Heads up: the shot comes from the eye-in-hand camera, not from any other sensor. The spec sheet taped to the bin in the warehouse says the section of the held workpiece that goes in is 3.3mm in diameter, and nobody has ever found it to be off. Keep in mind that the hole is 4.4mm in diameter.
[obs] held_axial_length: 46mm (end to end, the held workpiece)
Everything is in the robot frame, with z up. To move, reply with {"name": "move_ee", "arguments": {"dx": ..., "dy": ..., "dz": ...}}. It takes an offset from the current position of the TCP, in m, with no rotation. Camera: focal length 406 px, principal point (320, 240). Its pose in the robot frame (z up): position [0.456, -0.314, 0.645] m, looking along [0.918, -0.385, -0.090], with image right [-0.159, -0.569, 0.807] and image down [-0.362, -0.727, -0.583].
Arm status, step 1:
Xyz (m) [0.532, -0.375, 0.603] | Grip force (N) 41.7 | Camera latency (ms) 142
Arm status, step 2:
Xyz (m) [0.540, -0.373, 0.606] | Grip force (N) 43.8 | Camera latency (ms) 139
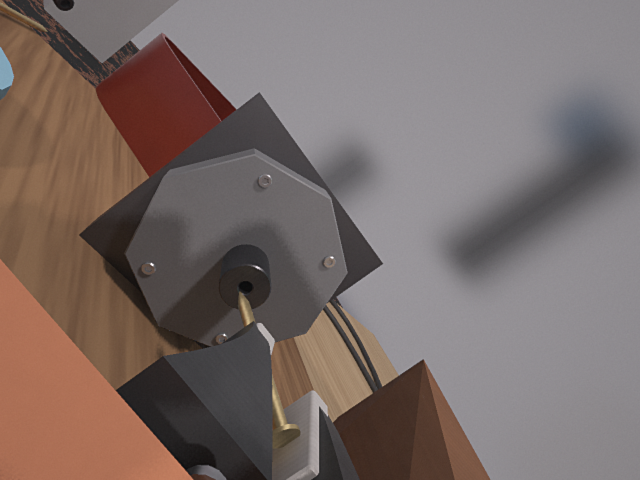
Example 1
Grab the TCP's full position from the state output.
[0.540, -0.373, 0.606]
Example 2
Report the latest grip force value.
43.8 N
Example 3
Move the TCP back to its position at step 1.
{"name": "move_ee", "arguments": {"dx": -0.008, "dy": -0.002, "dz": -0.003}}
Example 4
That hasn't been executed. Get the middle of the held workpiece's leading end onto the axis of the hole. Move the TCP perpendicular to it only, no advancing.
{"name": "move_ee", "arguments": {"dx": 0.000, "dy": -0.003, "dz": 0.000}}
